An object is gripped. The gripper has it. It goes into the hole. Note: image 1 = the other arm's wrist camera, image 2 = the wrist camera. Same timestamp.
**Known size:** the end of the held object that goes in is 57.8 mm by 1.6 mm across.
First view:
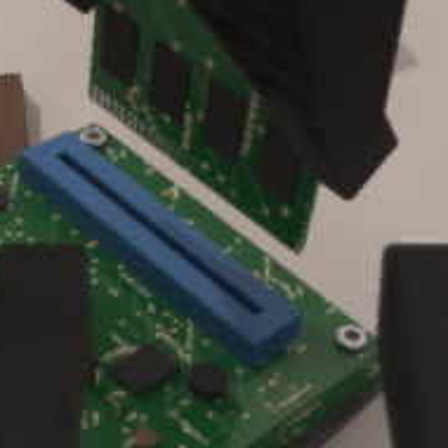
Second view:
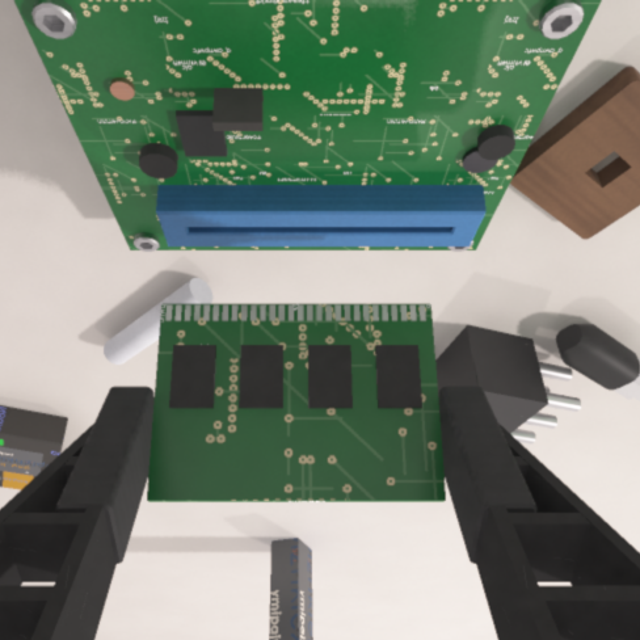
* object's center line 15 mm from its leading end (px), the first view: (199, 107)
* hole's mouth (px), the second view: (319, 231)
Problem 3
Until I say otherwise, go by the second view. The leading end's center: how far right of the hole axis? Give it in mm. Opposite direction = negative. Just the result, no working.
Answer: -5.3
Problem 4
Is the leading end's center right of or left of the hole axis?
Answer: left
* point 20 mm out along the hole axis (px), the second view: (321, 313)
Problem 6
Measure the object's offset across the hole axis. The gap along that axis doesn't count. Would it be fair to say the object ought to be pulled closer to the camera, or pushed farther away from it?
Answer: pulled
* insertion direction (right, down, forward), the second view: [0.00, -0.95, 0.32]
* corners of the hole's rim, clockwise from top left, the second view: (187, 228), (453, 228), (450, 234), (188, 234)
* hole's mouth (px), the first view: (154, 228)
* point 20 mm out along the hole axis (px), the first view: (165, 149)
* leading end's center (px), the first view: (189, 171)
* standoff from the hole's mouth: 17.2 mm
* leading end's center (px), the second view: (296, 305)
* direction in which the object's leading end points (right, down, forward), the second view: [0.00, -0.95, 0.32]
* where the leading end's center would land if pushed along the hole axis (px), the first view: (179, 238)
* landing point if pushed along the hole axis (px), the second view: (296, 235)
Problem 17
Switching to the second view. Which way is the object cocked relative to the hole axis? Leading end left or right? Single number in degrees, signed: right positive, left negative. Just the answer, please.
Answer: 0
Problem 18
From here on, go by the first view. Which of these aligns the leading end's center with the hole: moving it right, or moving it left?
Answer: left
